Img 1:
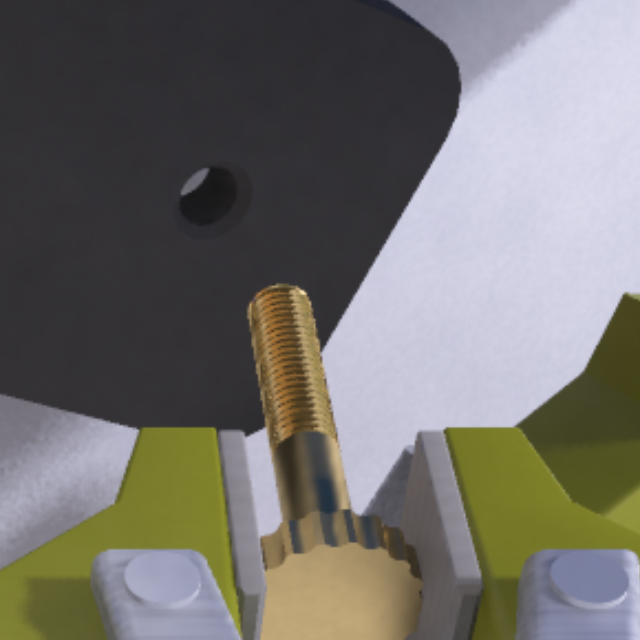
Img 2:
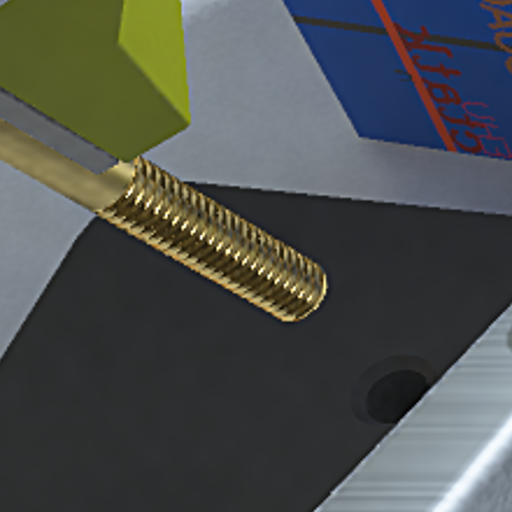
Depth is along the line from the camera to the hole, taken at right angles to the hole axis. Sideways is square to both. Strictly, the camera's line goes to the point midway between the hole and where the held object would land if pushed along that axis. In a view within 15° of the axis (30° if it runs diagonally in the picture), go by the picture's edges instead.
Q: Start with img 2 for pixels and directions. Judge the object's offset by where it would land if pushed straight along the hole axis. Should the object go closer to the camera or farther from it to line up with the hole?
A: Farther
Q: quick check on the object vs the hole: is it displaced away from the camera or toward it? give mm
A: toward the camera, 0.8 mm
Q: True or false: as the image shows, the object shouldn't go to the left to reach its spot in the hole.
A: True
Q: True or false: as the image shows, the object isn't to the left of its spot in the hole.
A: False
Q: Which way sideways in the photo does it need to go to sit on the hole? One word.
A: right
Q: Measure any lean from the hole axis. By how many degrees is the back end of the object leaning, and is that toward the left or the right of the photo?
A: 20.1°, toward the left.
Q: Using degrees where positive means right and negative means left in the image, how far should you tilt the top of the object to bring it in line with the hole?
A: 20.1°
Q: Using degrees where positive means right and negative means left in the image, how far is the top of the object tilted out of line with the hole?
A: -20.1°
